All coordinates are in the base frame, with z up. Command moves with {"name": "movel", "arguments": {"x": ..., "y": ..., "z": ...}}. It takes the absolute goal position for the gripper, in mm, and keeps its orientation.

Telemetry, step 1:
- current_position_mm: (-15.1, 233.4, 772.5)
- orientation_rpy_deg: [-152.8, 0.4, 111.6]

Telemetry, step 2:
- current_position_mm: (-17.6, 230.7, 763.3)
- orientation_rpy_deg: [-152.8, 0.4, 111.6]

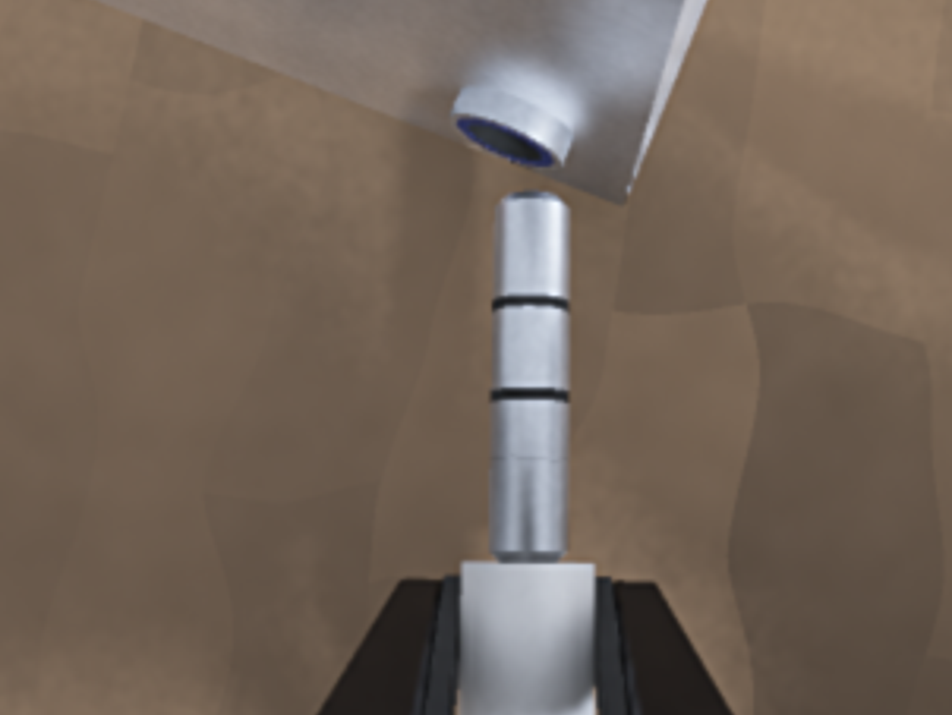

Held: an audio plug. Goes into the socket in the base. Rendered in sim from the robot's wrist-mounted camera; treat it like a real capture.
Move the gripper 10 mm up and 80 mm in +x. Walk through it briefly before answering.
Now at (-17.6, 230.7, 763.3)
Move by (80.0, 0.0, 10.0)
x: -17.6 + 80.0 = 62.4
y: 230.7 + 0.0 = 230.7
z: 763.3 + 10.0 = 773.3
So: {"name": "movel", "arguments": {"x": 62.4, "y": 230.7, "z": 773.3}}
